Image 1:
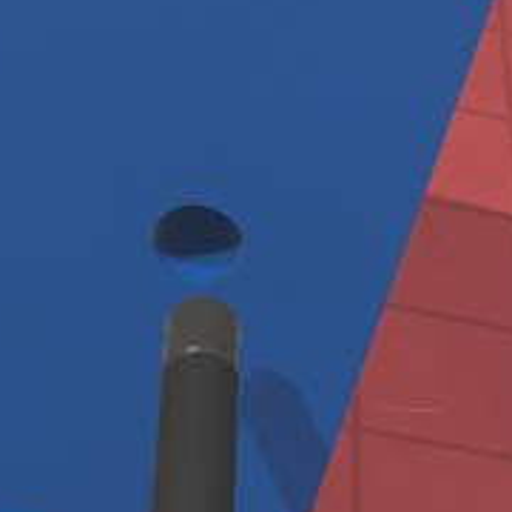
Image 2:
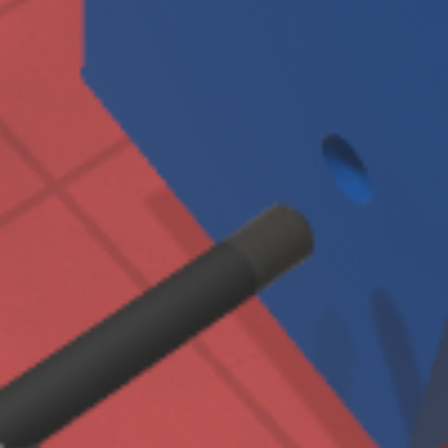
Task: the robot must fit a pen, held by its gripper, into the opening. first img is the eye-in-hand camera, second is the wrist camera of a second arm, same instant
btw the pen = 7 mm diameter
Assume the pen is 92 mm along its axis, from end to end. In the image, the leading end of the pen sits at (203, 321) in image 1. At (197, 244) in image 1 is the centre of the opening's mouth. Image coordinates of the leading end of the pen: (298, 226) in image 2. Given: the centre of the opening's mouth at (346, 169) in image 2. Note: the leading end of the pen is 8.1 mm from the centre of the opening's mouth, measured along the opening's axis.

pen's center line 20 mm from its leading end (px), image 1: (195, 461)
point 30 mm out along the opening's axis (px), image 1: (152, 455)
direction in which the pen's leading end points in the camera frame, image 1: [0.04, -0.75, 0.66]
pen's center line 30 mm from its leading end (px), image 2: (88, 369)
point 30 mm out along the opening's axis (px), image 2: (126, 295)
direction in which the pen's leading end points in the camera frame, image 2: [0.75, -0.45, 0.48]
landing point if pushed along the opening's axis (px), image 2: (355, 193)
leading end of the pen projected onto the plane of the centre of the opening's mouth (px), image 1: (213, 269)

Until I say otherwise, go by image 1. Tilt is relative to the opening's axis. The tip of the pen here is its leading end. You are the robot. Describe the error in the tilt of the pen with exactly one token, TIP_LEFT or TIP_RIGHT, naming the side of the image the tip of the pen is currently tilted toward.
TIP_LEFT

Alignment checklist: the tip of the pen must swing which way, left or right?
right

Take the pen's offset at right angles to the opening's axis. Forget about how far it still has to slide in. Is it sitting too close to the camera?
No

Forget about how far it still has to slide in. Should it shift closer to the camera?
Yes

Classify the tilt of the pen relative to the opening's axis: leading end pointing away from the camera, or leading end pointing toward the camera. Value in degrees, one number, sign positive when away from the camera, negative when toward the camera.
2.5

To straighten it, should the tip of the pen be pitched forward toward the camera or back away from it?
The tip should be pitched forward toward the camera.

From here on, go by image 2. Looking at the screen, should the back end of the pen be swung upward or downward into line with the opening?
upward
